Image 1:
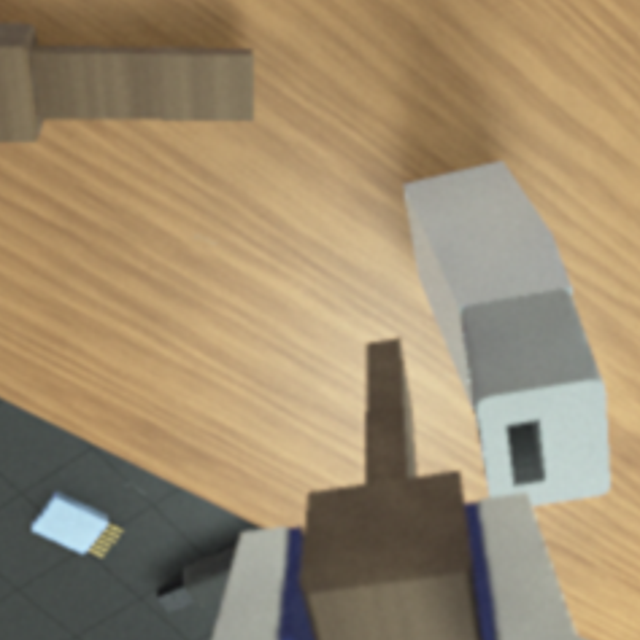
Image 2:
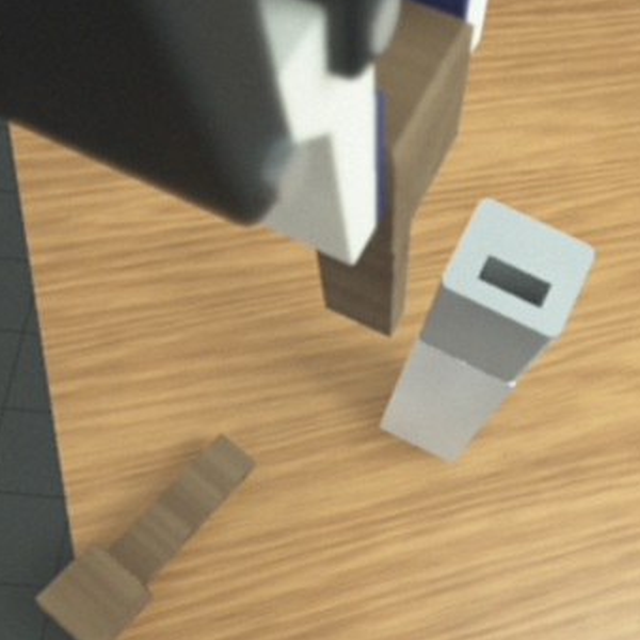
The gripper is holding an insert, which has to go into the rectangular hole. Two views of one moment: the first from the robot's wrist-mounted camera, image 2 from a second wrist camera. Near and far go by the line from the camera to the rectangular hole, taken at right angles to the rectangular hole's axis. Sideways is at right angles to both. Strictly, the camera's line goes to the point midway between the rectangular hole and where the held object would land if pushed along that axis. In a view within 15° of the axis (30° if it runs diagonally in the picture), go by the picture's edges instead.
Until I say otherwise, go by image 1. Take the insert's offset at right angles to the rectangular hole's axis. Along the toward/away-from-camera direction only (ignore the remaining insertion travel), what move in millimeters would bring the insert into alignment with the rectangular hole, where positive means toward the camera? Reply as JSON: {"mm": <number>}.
{"mm": -27.7}
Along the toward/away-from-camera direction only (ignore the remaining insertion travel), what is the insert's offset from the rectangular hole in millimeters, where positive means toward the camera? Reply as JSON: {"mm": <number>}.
{"mm": 27.7}
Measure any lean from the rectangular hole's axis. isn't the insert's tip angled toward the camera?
no
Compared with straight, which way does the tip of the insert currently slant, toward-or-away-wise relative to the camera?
Away from the camera
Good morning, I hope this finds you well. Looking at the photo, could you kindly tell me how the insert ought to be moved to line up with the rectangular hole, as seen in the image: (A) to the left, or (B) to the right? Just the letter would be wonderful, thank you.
B
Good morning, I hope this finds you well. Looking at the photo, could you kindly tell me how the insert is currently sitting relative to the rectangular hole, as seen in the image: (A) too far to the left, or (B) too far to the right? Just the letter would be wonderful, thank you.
A
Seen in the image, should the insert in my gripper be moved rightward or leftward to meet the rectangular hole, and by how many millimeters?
Rightward, 24.7 mm
